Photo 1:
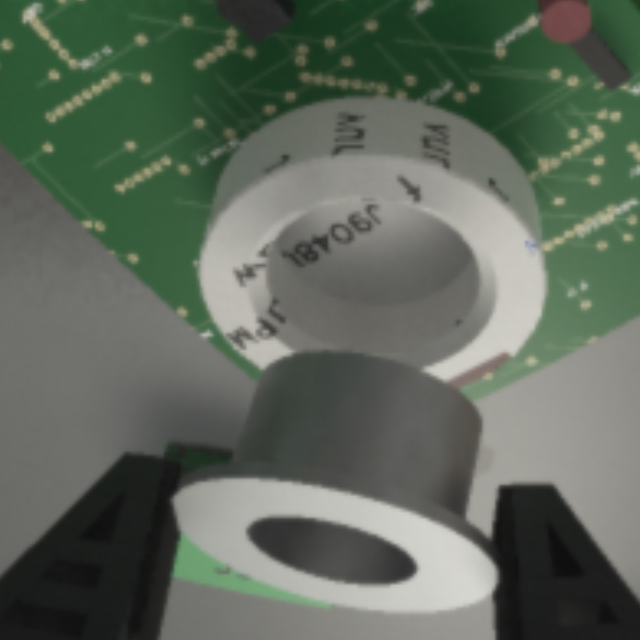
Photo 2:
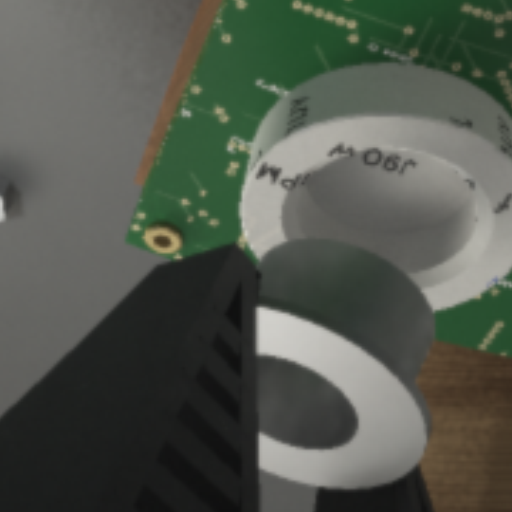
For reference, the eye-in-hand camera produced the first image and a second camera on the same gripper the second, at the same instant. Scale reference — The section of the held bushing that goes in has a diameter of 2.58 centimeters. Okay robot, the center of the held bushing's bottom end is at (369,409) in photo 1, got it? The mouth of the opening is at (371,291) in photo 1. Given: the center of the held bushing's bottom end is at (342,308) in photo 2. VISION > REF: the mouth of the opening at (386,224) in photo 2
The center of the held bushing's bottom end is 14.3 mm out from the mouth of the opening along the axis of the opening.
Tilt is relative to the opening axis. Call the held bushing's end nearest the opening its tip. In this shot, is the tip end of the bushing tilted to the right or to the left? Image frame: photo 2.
It's tilted to the right.

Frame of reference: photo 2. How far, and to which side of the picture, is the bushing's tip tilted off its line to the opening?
17° to the right

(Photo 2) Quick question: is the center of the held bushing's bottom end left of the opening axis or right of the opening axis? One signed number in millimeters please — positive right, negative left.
-5

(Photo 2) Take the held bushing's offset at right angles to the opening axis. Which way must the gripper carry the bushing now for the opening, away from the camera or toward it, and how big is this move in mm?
Toward the camera, 4 mm.

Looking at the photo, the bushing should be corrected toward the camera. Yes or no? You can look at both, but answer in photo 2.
Yes
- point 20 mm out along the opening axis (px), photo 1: (364,407)
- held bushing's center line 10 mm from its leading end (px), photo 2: (314,356)
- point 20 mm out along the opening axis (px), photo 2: (383,323)
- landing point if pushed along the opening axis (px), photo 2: (347,239)
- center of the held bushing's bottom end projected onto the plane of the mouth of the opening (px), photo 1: (374,328)

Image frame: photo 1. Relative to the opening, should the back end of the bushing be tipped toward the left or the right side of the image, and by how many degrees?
Toward the right side, 9 degrees
